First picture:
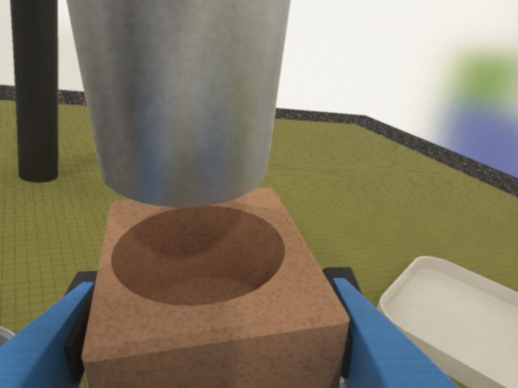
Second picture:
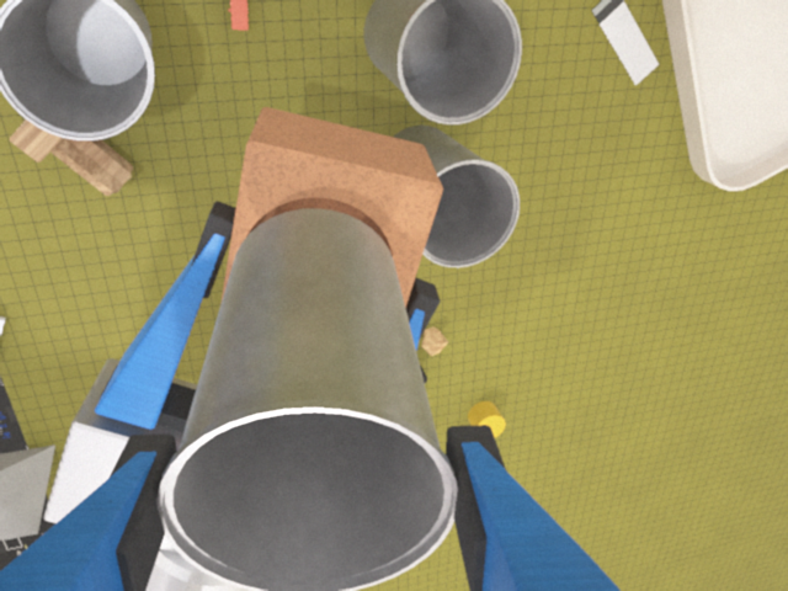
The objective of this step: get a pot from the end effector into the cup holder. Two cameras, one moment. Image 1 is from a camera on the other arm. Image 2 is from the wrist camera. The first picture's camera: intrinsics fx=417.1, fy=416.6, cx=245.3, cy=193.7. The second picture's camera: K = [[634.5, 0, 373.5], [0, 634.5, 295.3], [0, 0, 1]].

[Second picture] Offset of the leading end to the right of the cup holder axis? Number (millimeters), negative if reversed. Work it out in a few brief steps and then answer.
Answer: Leading end at (314, 281), cup holder at (317, 270)
Gap along the axis ≈ 25.1 mm
Pushed straight in, it lands at (316, 246)
Its miss has a component of 1.9 px to the left
Scale that way ≈ 2.96 px/mm
Offset = 1.9 / 2.96 = 0.6 mm
So: -0.6

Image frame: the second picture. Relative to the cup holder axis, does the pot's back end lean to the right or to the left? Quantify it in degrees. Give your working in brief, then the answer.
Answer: Leading end at (314, 281)
50 mm back along its center line: (312, 399)
If it were straight, that would be at (309, 382)
The difference has a component of 4.4 px to the right
At about 4.28 px/mm, that's 4.4 / 4.28 = 1.0 mm
Its back end leans asin(1.0 / 50) = 1° that way, so its leading end points to the left
So: Right, 1°

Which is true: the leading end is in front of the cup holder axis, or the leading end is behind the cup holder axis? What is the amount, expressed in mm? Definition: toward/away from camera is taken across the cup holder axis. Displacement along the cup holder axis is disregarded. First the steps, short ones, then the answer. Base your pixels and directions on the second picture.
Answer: The second picture: leading end at (314, 281), cup holder at (317, 270)
The first picture: leading end at (185, 161), cup holder at (199, 246)
Let g be the gap along the axis, d the offset away from the second picture's camera, and s the offset to the right in the second picture
s ≈ -0.7 mm
In the second picture it looks 3.3 mm out along the axis: 0.45 g + 0.89 d = 3.3
In the first picture it looks 25.7 mm out along the axis: 0.83 g - 0.55 d + 0.13 s = 25.7
Solving: g = 25.1 mm, d = -9.0 mm
So: In front, 9.0 mm

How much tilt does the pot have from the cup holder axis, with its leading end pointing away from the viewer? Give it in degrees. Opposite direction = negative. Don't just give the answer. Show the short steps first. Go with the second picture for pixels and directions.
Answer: If it were straight, the pot would be seen about 28° from end-on
It's seen about 34° from end-on
Its back end leans 34 - 28 = 6° away from the viewer, so its leading end points toward the viewer
So: -6
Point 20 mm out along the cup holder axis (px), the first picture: (196, 189)
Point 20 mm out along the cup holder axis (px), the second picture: (315, 299)
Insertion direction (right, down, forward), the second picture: [-0.06, -0.49, 0.87]
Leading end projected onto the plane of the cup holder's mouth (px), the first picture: (190, 232)
